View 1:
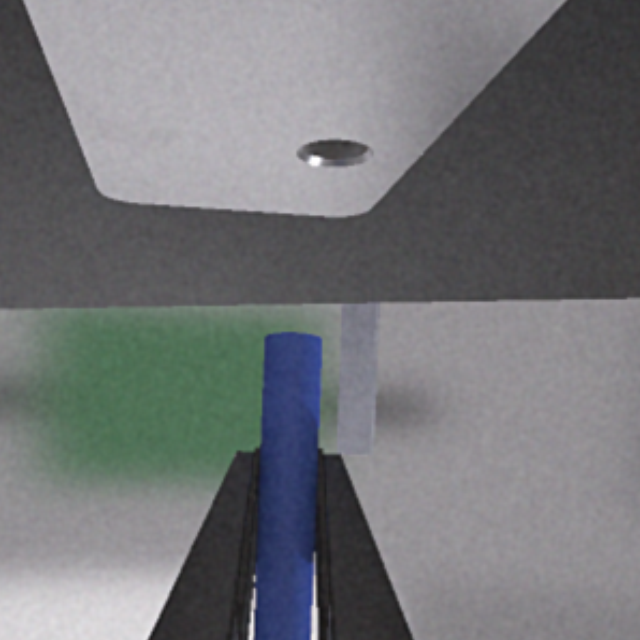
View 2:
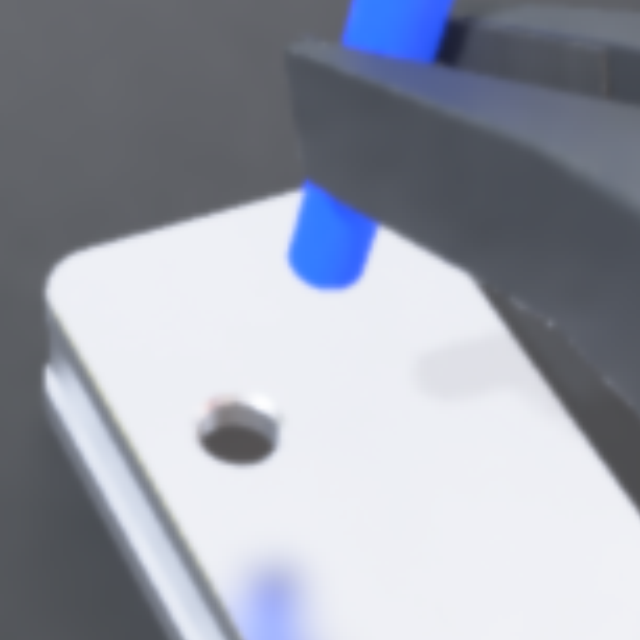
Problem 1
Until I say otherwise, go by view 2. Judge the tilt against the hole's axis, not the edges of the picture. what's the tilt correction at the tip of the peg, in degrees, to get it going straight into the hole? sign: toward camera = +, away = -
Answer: +5°
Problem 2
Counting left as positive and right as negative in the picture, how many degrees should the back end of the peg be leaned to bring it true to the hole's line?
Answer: 5°
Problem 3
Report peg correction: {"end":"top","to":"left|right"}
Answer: {"end":"top","to":"left"}
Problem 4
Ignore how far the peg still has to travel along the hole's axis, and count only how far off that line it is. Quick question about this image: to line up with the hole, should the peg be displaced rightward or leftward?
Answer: It should be displaced leftward.
